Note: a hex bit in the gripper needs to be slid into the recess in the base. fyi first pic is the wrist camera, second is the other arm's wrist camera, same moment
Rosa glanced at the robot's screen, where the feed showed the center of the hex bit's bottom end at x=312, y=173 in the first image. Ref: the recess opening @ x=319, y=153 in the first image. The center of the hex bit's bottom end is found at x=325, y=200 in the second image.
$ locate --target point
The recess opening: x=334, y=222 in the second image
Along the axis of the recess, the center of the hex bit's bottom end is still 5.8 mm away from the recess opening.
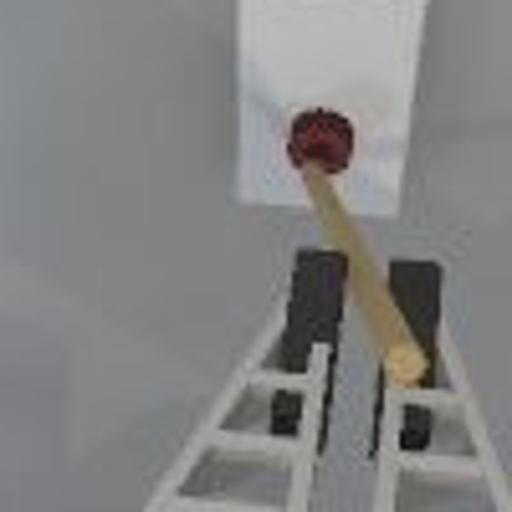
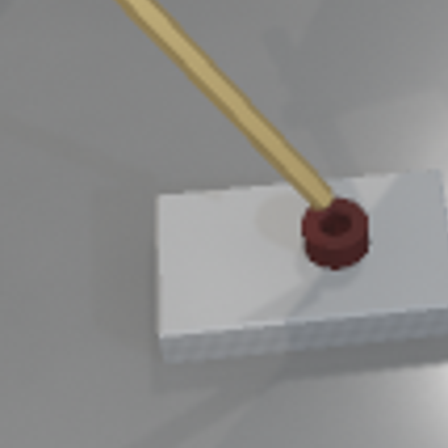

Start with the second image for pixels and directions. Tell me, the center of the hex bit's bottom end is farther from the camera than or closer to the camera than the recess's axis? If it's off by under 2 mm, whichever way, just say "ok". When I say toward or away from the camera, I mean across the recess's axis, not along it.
ok

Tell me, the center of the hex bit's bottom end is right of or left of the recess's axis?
Left

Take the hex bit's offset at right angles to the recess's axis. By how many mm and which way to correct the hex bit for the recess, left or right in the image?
1 mm right

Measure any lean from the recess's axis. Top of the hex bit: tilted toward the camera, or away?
Away
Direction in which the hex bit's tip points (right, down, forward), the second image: [0.53, 0.56, 0.63]
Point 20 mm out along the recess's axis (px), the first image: x=304, y=245

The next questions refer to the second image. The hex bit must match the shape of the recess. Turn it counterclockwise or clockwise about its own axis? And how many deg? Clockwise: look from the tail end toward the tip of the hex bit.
Hard to tell from this view: probably between 34° clockwise and 12° counterclockwise. A closer look or another angle would help.
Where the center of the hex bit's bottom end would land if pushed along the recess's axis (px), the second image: x=327, y=226
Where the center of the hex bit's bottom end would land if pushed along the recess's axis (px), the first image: x=316, y=147

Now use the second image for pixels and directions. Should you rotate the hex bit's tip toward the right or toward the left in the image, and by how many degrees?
Toward the left, 32°

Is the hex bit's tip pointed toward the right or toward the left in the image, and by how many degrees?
Toward the right, 32°
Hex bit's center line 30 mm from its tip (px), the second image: x=194, y=63
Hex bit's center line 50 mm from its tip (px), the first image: x=354, y=260
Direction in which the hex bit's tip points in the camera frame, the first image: [-0.08, -0.31, 0.95]
